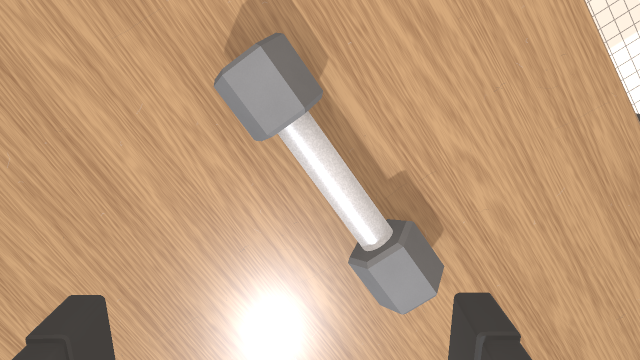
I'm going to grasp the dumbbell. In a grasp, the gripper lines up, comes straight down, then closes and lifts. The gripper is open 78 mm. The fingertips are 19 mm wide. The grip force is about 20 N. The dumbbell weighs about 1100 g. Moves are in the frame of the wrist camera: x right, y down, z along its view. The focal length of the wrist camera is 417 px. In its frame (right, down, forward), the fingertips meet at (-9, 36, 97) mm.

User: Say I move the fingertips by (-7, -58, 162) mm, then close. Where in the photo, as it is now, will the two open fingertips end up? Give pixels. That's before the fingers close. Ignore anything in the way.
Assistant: (230, 144) and (356, 143)

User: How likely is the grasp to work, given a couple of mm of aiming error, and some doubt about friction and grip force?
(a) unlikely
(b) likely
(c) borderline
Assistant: a

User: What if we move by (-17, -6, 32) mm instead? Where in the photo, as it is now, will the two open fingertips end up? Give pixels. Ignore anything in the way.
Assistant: (110, 278) and (362, 277)

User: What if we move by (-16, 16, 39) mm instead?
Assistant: (122, 340) and (361, 338)
